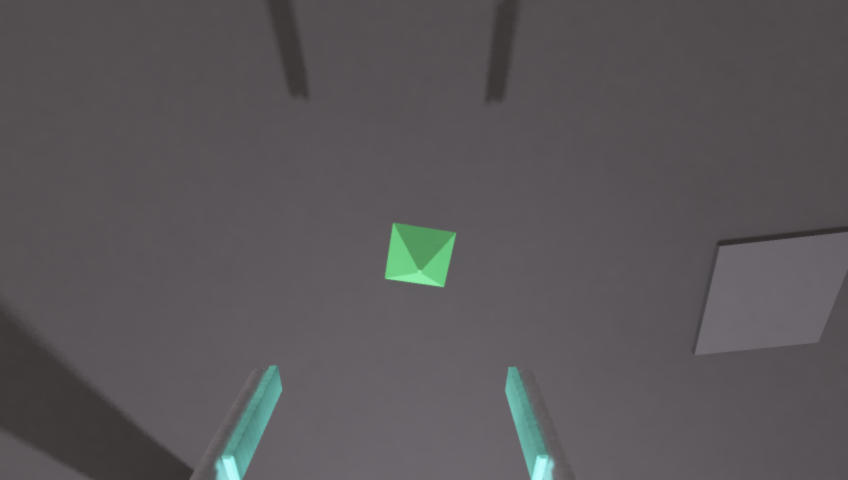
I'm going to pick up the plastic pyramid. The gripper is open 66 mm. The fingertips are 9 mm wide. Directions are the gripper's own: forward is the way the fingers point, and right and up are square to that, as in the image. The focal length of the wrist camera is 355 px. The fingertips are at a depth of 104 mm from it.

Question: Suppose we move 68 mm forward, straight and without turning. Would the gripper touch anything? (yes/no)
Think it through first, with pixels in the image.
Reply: Path of the gripper's tip: [394, 377] to [403, 268]
Height above the table: 92 mm to 23 mm
Nothing is in the way.
Answer: no
